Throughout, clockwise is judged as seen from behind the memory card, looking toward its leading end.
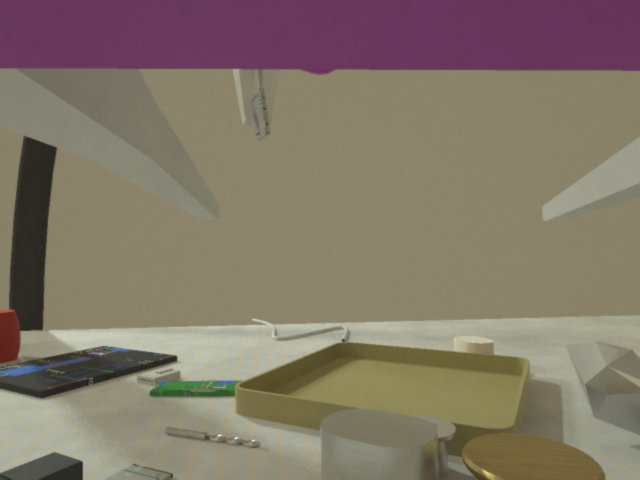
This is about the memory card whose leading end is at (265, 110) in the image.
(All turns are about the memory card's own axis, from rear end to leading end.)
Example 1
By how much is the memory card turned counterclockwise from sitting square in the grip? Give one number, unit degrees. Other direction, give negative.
-19
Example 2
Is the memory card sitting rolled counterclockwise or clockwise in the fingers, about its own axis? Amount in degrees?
19 degrees clockwise
